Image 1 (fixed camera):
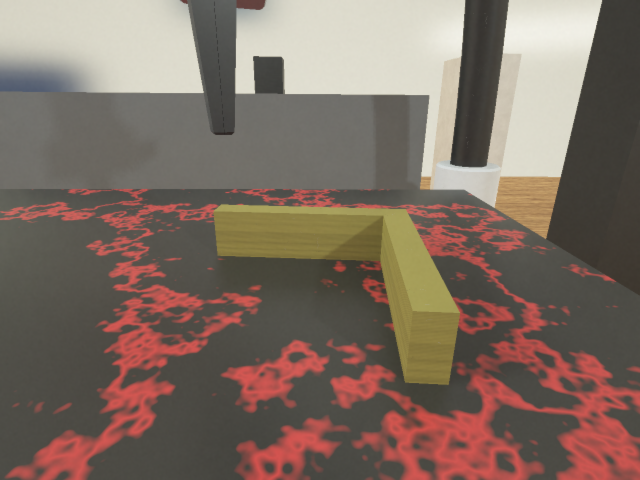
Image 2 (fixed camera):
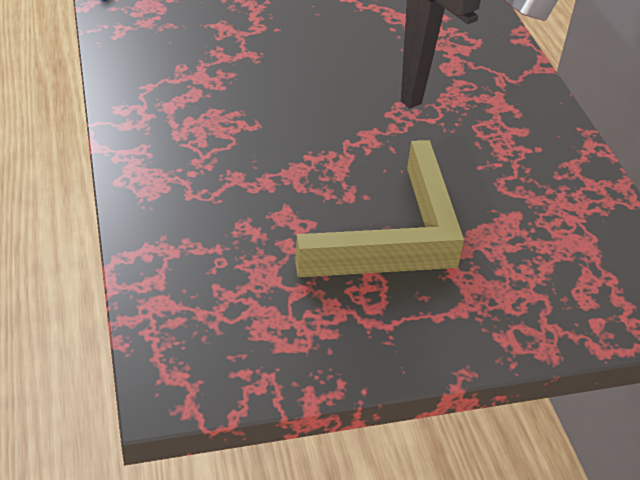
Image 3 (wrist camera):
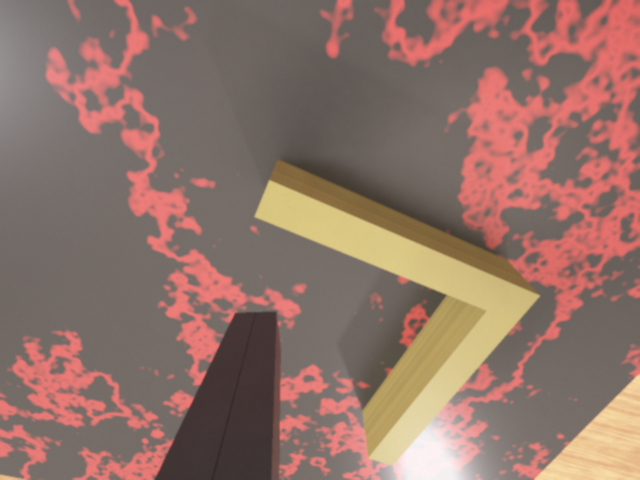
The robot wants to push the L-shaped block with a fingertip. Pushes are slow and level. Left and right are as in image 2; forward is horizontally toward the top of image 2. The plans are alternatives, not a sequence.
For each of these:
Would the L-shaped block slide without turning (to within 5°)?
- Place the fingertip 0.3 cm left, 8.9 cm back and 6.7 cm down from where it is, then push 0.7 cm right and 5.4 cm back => Yes
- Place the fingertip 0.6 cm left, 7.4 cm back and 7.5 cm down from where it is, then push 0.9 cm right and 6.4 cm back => Yes
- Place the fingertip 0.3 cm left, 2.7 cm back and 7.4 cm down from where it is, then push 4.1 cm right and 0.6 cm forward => No
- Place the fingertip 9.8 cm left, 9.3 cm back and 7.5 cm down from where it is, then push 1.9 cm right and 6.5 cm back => No
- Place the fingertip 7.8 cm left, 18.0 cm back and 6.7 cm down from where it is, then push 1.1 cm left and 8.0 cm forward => No
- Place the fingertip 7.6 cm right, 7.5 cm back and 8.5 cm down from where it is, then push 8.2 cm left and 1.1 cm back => Yes
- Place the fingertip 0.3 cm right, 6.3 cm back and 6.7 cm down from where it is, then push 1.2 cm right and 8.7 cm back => No
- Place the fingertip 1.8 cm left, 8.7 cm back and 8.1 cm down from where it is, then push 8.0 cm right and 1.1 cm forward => Yes
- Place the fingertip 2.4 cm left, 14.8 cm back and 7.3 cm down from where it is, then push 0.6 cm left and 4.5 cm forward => No
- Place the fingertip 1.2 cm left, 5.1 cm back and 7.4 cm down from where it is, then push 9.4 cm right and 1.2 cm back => No
